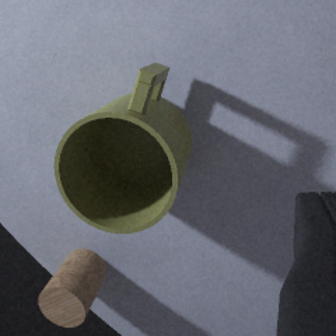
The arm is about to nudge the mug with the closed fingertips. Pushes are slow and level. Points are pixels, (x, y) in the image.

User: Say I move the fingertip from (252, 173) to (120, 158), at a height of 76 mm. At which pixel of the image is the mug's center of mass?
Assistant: (134, 146)

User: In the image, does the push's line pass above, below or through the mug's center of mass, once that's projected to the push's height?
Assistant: Through it

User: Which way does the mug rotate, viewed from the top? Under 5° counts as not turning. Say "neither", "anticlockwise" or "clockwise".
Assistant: neither
